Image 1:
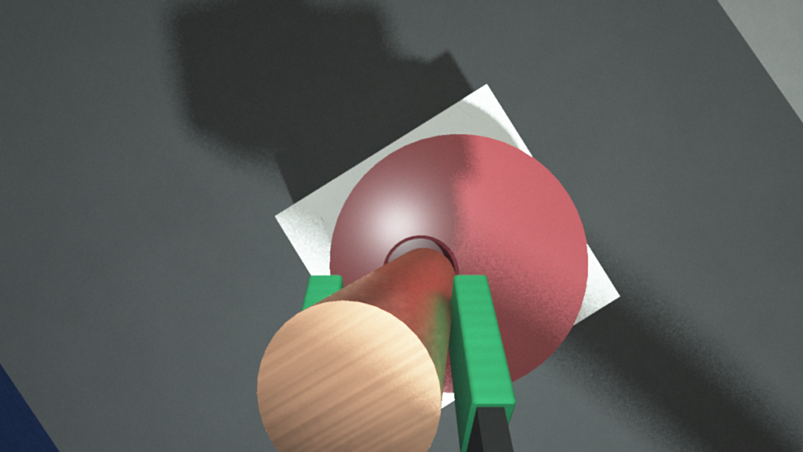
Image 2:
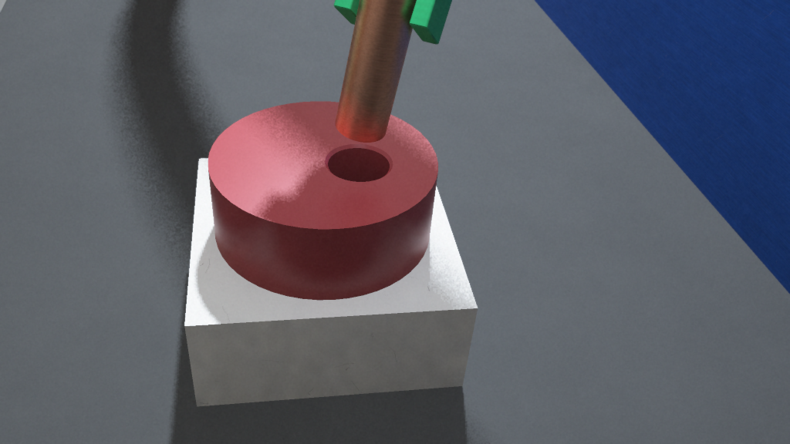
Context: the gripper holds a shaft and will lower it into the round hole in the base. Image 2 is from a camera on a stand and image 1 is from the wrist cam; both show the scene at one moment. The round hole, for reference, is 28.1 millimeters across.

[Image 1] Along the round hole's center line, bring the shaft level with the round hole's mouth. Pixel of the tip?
(420, 273)
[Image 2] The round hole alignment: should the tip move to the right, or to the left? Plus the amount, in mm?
0 mm
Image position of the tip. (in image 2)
(360, 127)
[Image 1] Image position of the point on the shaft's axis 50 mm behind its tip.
(403, 309)
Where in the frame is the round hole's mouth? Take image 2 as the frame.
(358, 162)
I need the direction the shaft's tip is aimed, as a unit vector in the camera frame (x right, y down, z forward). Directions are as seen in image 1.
[0.16, 0.00, 0.99]
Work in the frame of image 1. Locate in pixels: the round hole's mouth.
(420, 273)
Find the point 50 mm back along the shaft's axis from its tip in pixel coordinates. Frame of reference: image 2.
(384, 23)
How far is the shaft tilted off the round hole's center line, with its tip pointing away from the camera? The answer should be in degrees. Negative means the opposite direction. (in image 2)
3
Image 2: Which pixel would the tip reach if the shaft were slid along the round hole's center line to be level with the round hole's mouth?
(358, 162)
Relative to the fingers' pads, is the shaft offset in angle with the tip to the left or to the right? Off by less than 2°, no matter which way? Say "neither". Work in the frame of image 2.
Left
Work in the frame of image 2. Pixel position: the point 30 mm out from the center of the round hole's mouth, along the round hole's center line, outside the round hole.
(361, 103)
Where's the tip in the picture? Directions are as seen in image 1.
(423, 279)
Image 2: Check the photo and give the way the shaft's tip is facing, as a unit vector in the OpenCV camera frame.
[-0.21, 0.73, 0.65]
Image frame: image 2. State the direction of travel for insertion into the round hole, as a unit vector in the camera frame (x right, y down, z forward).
[-0.06, 0.78, 0.62]
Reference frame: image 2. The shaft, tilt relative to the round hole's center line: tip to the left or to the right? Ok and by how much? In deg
Left, 9°
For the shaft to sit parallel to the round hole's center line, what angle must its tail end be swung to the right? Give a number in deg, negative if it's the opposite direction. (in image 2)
-9
